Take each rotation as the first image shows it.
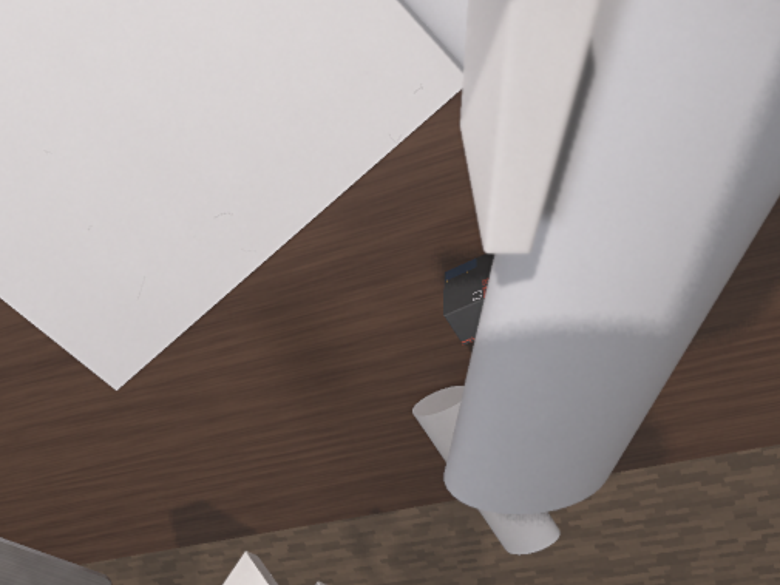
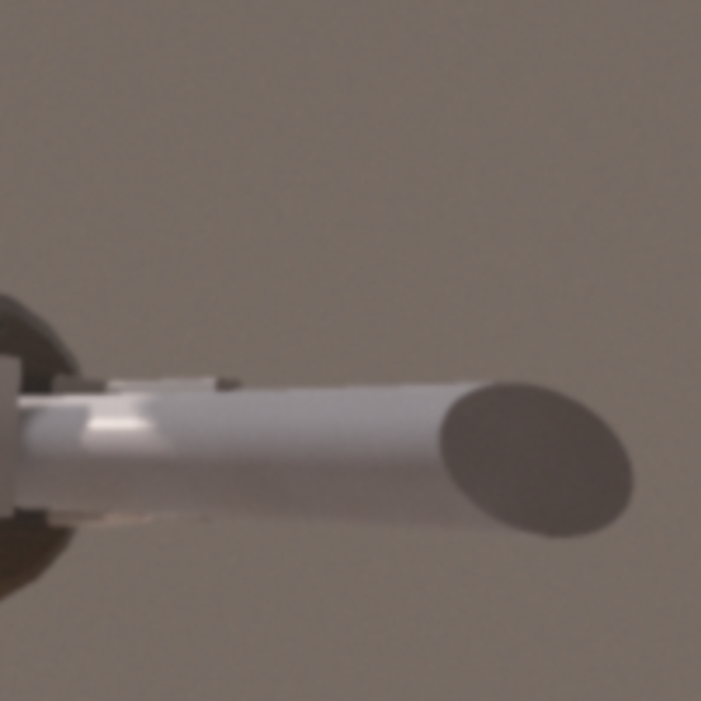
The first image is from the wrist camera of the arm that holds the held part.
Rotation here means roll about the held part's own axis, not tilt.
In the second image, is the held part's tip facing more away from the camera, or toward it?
toward
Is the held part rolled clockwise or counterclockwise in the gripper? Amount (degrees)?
counterclockwise, 8 degrees
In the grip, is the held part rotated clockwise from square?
no
